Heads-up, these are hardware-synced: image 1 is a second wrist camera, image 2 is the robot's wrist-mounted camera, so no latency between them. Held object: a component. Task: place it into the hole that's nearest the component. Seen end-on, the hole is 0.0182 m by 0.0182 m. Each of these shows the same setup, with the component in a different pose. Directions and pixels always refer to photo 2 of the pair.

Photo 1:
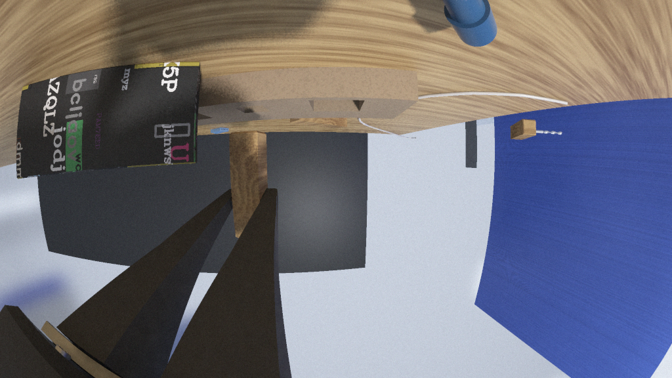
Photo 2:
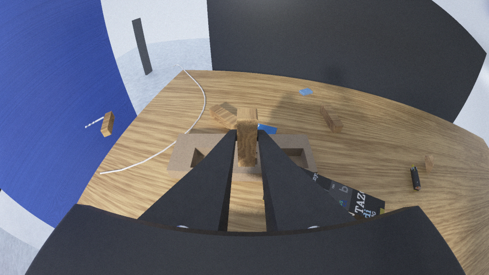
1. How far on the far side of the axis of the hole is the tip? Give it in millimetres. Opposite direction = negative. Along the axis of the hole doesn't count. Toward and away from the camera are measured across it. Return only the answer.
-16.9

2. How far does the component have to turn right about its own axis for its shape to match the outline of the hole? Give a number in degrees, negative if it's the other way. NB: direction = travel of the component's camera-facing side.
0

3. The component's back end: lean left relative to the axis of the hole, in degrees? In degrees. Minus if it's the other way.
0
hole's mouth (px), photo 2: [249, 158]
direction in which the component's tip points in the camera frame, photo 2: [0.00, 0.73, 0.68]
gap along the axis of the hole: 16.9 mm

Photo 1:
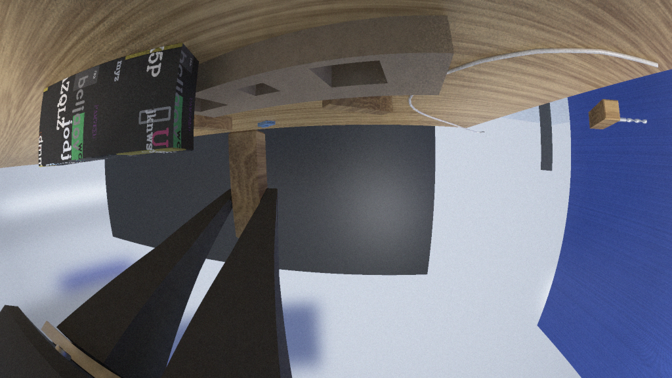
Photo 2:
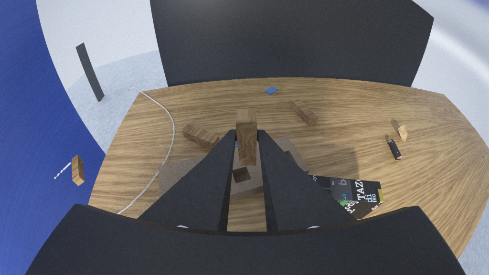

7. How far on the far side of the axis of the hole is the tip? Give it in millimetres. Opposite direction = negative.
3.3

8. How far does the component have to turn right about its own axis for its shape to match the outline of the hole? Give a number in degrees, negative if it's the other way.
18

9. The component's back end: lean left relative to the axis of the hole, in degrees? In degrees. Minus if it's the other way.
2
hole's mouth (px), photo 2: [241, 174]
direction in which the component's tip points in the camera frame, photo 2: [0.04, 0.70, 0.72]
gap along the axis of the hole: 23.4 mm

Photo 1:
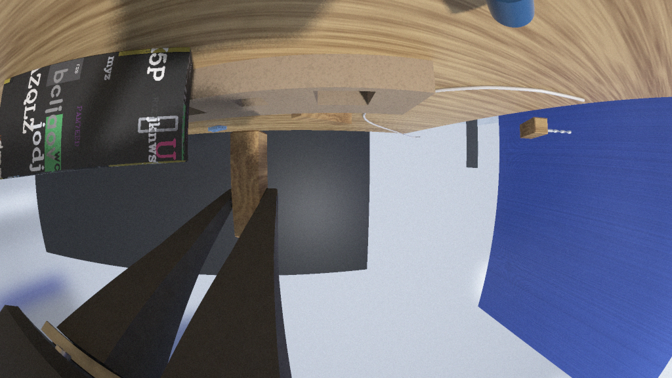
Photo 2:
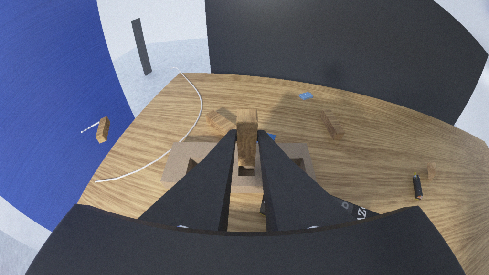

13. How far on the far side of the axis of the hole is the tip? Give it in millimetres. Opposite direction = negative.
0.0

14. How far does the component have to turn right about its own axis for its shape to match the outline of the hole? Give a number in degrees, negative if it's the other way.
0

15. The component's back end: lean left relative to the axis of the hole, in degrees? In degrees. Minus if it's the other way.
0
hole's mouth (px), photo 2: [246, 169]
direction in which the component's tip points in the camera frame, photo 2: [0.00, 0.70, 0.72]
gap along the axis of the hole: 17.4 mm

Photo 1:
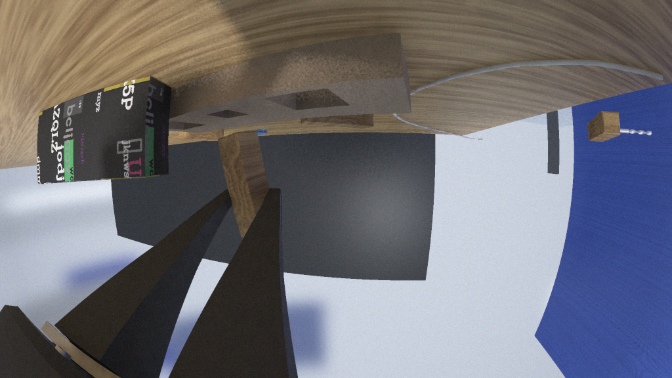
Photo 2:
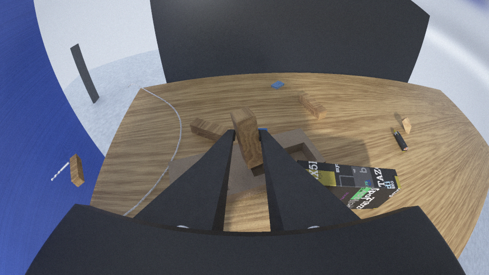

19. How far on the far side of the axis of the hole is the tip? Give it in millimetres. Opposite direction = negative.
-1.2

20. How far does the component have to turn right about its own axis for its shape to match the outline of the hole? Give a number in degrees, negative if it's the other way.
-2

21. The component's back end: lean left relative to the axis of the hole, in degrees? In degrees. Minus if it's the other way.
11
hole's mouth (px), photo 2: [259, 167]
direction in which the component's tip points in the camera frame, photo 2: [0.18, 0.74, 0.65]
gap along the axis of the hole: 12.2 mm

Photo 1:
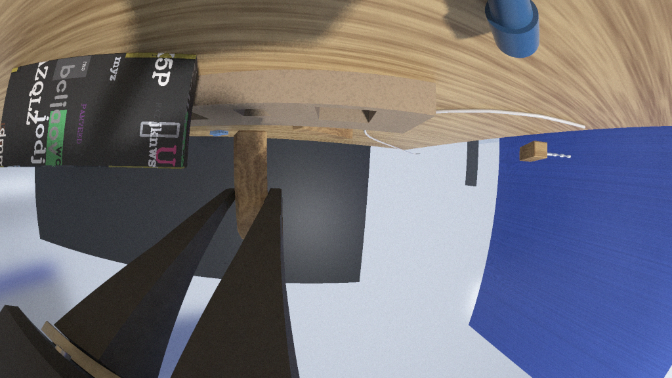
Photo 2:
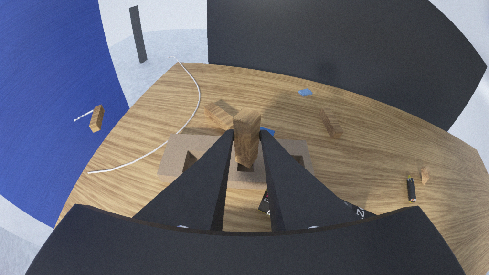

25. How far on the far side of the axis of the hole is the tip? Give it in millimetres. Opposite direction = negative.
-1.7

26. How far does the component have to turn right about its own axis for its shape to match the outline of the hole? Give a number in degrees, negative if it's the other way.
31

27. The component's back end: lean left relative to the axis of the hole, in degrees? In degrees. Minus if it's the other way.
4
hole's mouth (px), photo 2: [245, 164]
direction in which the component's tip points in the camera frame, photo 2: [0.00, 0.70, 0.72]
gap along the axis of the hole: 11.7 mm

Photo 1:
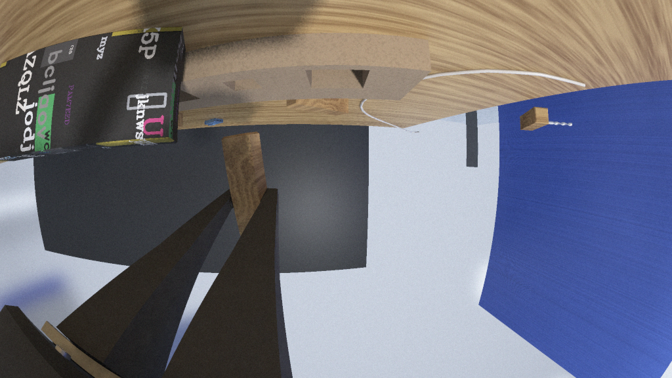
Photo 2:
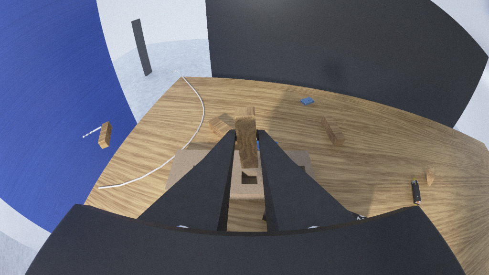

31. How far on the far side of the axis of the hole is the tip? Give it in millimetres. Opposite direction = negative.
-0.3

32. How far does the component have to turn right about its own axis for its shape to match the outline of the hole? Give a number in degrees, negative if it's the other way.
0

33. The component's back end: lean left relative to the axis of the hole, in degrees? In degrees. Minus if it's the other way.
6
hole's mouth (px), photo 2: [249, 177]
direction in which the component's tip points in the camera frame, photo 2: [0.09, 0.79, 0.60]
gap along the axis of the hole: 28.4 mm
